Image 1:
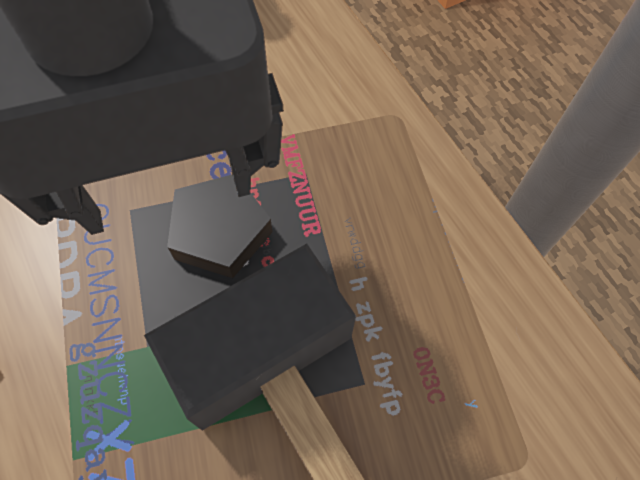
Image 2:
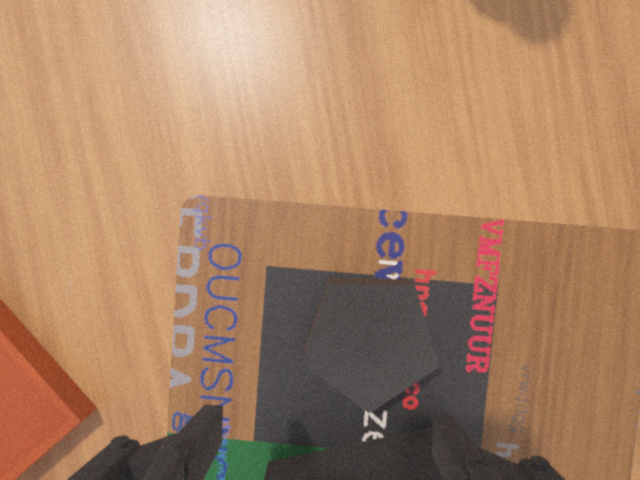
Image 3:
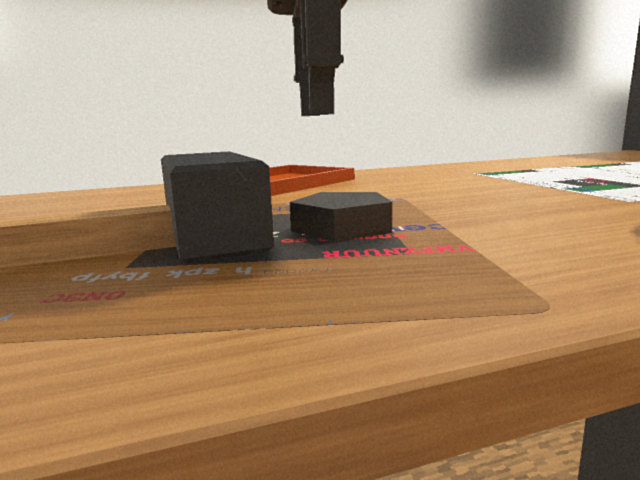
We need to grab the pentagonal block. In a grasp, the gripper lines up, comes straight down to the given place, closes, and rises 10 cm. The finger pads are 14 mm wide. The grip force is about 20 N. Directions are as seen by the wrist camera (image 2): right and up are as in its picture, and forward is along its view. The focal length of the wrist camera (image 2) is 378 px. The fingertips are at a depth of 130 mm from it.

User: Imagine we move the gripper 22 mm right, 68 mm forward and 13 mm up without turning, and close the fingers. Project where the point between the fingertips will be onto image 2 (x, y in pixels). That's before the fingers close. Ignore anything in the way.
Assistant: (366, 338)

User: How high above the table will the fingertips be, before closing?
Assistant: 3 mm

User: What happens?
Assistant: It's held firmly, and lifts cleanly.
